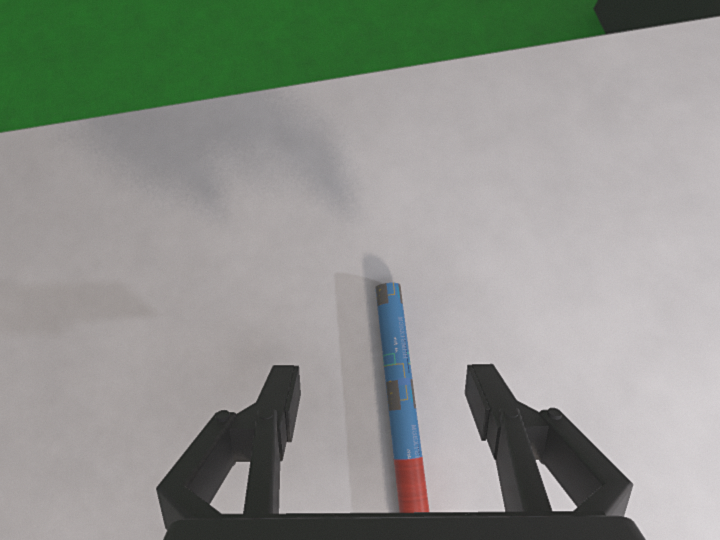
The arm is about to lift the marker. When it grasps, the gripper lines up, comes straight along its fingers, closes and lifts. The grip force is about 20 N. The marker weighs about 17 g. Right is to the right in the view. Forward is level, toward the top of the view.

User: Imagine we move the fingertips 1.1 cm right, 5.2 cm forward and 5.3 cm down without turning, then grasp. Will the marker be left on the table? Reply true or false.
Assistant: true
